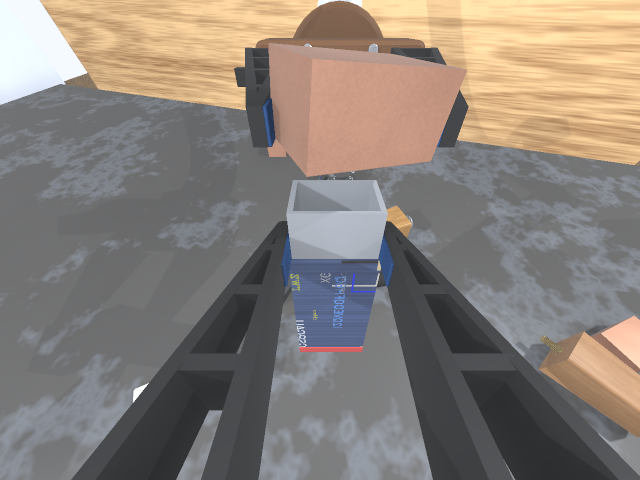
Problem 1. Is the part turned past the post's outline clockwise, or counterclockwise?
counterclockwise
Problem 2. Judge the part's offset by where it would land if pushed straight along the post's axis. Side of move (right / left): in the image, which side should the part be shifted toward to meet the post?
Left
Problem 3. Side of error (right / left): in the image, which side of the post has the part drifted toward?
Right
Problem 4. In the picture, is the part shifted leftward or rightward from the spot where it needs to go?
It's shifted rightward.
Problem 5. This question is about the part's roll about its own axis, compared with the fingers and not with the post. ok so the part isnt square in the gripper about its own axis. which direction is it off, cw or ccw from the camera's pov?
ccw
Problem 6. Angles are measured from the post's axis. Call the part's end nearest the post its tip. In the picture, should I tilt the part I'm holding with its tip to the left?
No
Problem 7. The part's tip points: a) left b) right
a
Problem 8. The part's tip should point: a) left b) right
b
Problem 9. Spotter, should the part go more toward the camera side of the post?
No
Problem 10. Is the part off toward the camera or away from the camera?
toward the camera
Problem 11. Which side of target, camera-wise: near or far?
Near.
